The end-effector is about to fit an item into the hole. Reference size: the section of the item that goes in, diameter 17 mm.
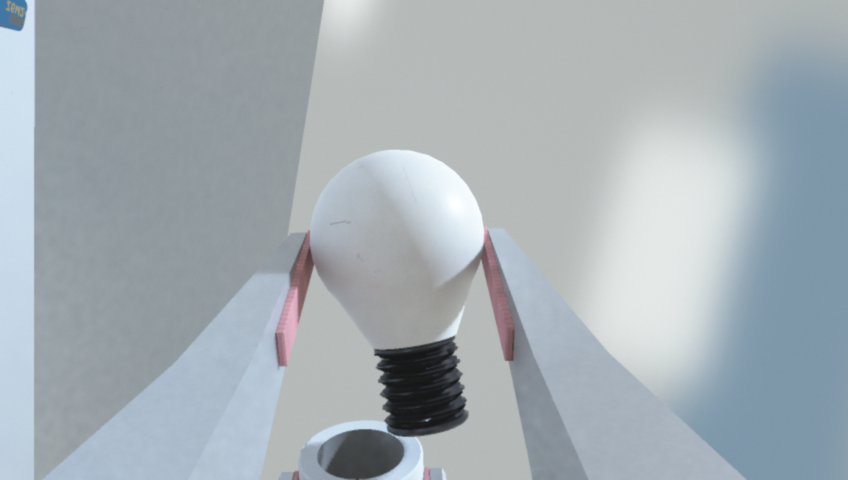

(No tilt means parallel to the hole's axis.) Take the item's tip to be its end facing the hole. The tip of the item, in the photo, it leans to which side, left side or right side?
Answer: right
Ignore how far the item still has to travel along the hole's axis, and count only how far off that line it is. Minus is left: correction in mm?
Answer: -13.5 mm
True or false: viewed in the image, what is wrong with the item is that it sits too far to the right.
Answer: True
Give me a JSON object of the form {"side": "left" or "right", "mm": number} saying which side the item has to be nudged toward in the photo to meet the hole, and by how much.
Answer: {"side": "left", "mm": 13.5}
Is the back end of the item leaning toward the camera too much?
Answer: No
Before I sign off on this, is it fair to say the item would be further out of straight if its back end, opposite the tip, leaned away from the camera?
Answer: Yes
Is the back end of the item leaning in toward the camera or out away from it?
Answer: away
